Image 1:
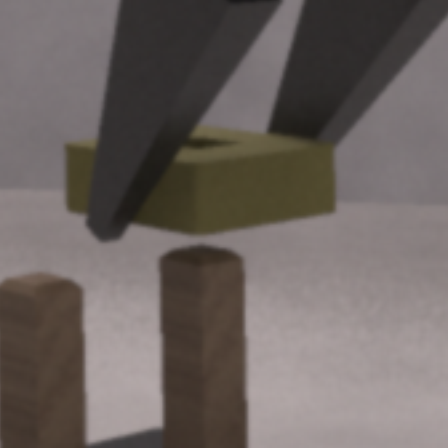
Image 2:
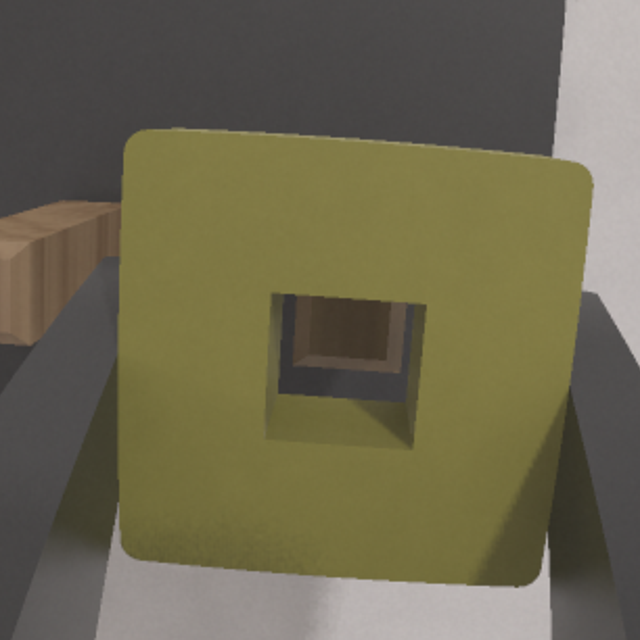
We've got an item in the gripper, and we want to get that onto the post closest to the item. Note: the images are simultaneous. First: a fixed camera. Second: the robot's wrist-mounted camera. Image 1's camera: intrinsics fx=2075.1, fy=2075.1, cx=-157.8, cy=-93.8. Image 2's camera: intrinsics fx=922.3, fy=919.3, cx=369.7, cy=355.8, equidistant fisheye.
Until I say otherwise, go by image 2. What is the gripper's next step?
It's lined up and straight, so slide it straight on.

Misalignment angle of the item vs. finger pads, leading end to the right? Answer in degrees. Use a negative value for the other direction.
0
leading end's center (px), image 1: x=199, y=212
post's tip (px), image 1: x=201, y=249
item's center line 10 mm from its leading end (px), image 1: x=198, y=154
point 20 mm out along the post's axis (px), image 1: x=198, y=135
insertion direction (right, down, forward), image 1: [0.03, 1.00, 0.03]
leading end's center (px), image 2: x=346, y=336
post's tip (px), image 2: x=350, y=319
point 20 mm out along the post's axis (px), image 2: x=346, y=378
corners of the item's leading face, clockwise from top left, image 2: x=161, y=127, x=561, y=157, x=515, y=526, x=151, y=500
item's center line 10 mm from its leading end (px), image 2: x=344, y=366
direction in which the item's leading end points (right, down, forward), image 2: [-0.01, -0.25, 0.97]
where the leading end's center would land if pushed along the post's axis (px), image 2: x=347, y=320
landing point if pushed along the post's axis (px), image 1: x=200, y=249
